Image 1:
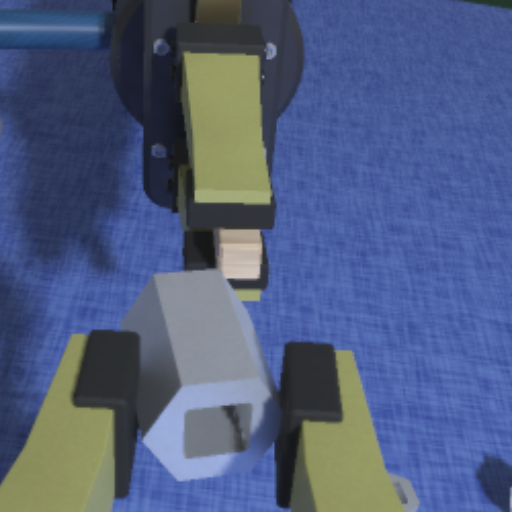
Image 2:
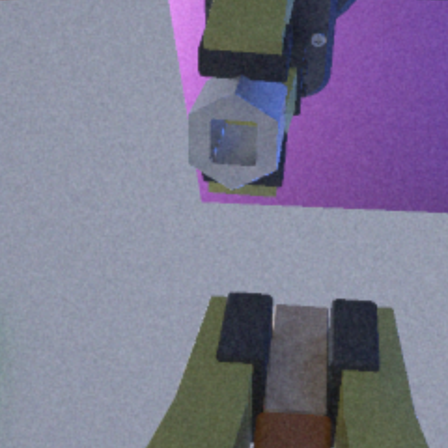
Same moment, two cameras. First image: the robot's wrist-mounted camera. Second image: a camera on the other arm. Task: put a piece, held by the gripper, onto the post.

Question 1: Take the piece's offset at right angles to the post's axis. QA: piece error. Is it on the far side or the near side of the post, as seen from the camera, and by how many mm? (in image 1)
Near side, 18.3 mm
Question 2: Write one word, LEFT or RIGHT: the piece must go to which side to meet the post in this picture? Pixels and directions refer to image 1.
RIGHT
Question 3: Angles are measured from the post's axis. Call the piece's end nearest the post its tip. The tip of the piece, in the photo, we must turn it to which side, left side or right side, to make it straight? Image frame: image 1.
right
